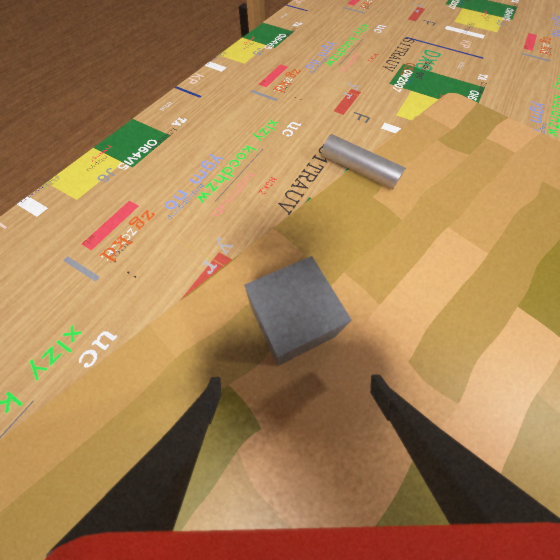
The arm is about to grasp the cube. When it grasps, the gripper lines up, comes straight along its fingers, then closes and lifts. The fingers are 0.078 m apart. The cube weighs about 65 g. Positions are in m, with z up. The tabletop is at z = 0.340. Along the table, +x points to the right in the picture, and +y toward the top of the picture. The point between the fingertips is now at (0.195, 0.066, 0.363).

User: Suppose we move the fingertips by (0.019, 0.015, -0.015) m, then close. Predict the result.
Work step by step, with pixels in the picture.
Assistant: Open fingertips: (260, 358) and (389, 357)
Their height above the table: 0.009 m
Way in: clear.
The fingers overlap it by 0.011 m from their tips.
They only catch its edge, so the first finger pushes it aside.
Answer: A finger catches its edge, and pushes it aside.
